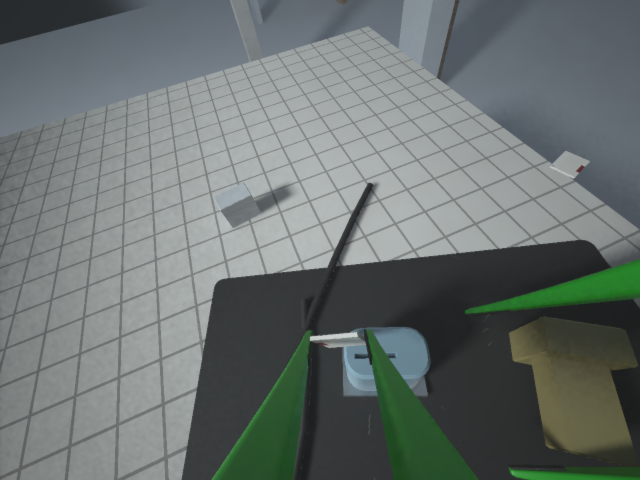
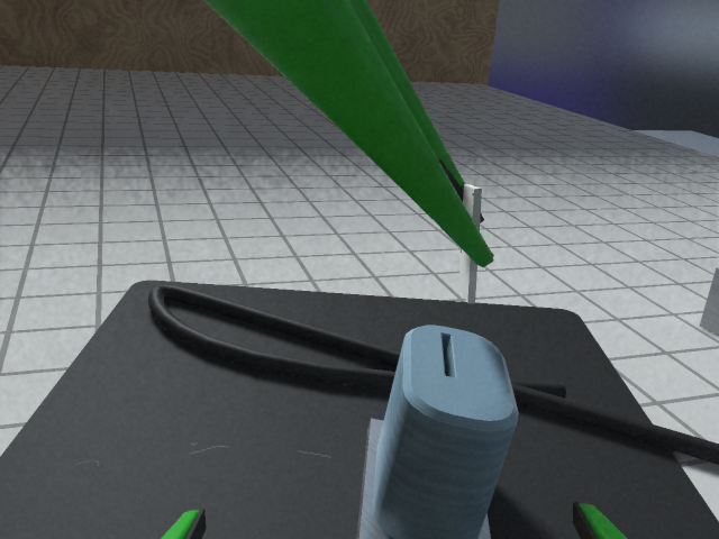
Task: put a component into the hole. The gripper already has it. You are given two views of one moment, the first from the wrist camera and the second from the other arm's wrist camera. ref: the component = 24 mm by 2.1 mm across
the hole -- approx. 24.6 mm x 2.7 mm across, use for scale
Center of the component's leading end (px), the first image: (349, 344)
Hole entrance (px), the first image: (375, 355)
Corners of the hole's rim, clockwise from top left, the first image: (354, 353), (395, 352), (396, 357), (355, 358)
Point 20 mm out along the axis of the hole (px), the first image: (377, 345)
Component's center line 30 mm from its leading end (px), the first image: (334, 337)
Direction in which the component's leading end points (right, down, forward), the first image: [0.30, 0.45, 0.84]
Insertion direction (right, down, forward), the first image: [0.10, 0.62, 0.78]
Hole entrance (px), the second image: (448, 353)
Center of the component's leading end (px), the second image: (466, 295)
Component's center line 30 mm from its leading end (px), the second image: (472, 193)
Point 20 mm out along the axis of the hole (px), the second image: (466, 290)
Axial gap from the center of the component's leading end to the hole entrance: 12.4 mm
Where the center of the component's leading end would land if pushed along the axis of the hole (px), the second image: (456, 331)
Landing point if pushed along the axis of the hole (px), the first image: (349, 350)
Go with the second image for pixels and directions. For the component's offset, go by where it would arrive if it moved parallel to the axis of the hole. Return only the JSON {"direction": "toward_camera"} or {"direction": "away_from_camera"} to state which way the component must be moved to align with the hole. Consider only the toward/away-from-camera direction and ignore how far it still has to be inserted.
{"direction": "toward_camera"}
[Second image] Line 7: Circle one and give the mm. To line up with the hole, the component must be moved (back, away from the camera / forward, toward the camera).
Forward, toward the camera, 15.7 mm
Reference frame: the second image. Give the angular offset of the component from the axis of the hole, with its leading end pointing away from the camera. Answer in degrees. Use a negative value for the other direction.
-10
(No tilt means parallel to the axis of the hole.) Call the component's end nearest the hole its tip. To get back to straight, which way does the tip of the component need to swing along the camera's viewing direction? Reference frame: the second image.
Away from the camera
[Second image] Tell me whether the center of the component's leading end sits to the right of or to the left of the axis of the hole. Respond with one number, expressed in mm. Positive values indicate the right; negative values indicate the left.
0.4
